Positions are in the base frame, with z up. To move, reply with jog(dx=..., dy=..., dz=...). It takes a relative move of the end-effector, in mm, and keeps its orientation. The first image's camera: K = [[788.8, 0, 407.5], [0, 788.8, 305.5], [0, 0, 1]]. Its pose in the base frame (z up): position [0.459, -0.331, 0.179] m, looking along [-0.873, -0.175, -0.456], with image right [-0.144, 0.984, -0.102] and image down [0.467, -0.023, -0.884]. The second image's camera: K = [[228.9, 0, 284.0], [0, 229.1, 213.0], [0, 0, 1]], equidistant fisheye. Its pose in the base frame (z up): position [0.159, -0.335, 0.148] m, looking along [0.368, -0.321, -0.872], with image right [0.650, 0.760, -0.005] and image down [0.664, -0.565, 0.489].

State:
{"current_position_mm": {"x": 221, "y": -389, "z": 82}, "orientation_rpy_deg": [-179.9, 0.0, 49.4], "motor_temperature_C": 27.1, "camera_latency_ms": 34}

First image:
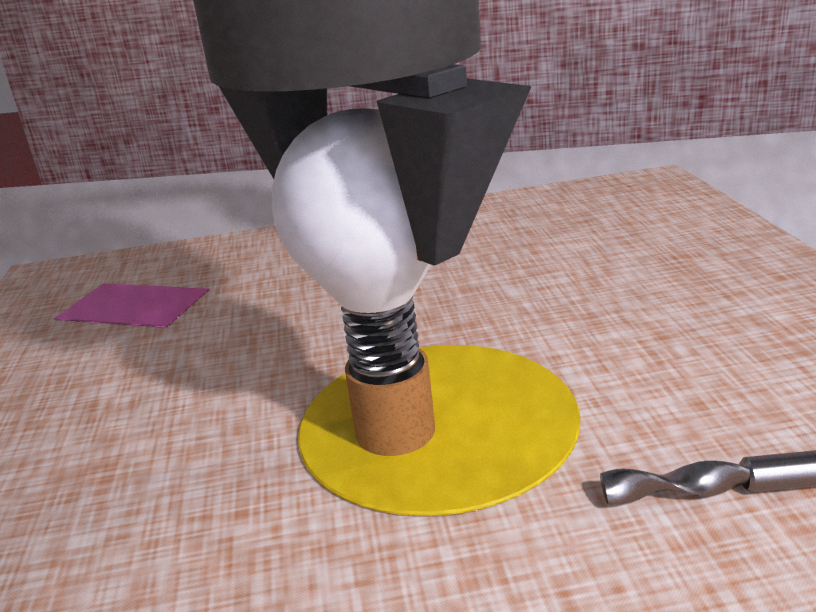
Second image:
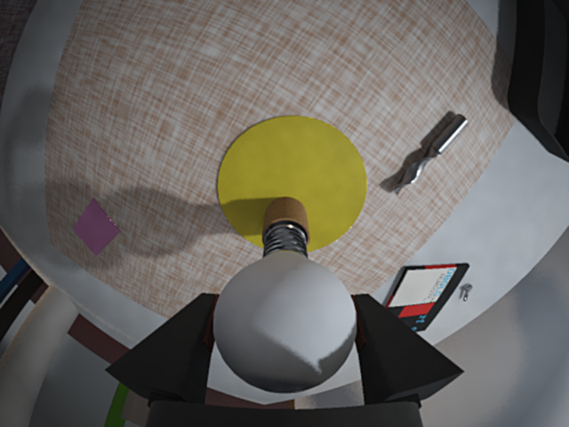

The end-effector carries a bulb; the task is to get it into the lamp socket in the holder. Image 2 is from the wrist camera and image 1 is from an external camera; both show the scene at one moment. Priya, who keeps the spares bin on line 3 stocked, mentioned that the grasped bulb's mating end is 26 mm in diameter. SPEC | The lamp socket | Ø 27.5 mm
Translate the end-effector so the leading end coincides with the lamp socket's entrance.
jog(dx=0, dy=0, dz=-2)
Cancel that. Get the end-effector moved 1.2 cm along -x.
jog(dx=-12, dy=0, dz=0)
